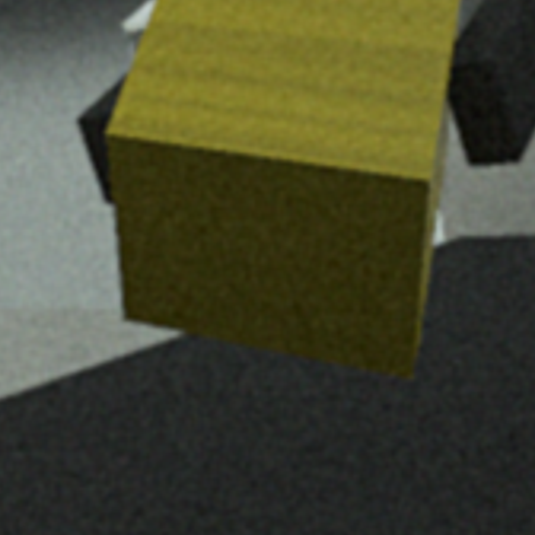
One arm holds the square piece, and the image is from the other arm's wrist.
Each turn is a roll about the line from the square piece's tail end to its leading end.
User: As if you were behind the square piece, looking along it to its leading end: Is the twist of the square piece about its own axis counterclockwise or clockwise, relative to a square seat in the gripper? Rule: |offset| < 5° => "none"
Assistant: Counterclockwise

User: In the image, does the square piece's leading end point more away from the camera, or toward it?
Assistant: Toward

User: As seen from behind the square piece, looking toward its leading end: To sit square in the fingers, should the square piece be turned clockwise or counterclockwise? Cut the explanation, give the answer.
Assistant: Clockwise
